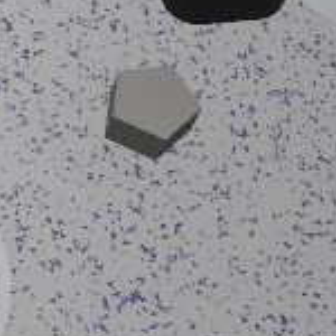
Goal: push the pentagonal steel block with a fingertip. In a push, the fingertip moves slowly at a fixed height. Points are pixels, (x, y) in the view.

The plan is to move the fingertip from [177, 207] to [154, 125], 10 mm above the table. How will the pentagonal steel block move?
It slides along with almost no turn.

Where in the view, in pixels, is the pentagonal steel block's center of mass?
[149, 110]
